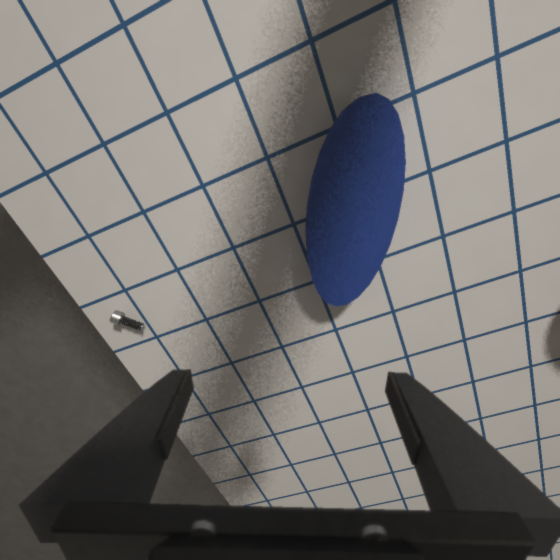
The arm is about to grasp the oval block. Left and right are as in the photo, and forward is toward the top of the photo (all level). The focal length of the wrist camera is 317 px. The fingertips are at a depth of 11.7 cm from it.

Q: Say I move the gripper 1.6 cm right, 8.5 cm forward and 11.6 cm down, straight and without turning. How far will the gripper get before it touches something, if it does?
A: All the way
